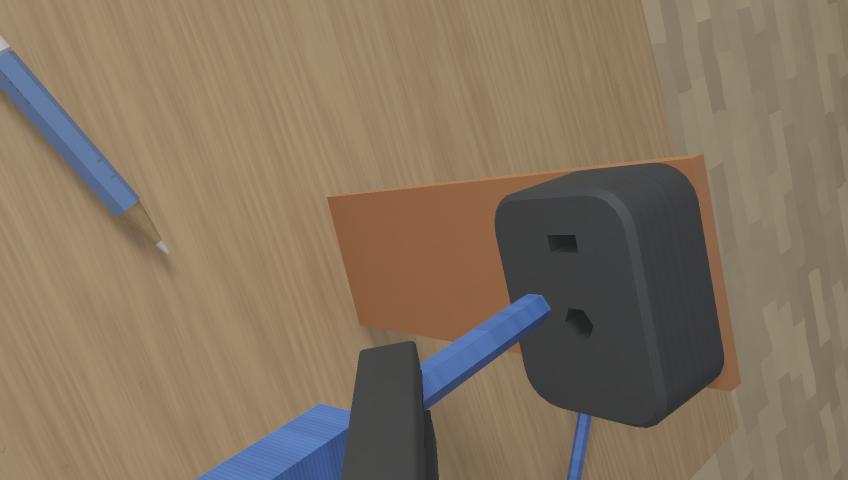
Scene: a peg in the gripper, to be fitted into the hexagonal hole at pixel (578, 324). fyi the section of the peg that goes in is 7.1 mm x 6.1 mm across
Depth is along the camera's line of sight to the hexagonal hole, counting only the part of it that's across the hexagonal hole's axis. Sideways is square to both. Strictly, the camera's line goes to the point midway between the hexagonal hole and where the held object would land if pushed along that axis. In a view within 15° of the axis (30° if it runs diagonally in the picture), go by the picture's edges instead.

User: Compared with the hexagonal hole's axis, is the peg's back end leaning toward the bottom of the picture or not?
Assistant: yes
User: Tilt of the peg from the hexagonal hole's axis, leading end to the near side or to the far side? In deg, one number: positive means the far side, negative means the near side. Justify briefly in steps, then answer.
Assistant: If it were straight, the peg would be seen about 48° from end-on
It's seen about 36° from end-on
Its back end leans 48 - 36 = 12° to the near side, so its leading end points to the far side
Final answer: +12
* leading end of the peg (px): [536, 307]
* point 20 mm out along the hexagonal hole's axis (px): [517, 358]
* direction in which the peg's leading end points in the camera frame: [0.61, -0.25, 0.75]
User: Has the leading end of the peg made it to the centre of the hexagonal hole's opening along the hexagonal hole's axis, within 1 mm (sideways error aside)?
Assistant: no
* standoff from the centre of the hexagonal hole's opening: 9.9 mm
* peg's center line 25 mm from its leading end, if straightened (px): [450, 351]
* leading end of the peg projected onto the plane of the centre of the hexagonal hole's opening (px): [565, 292]
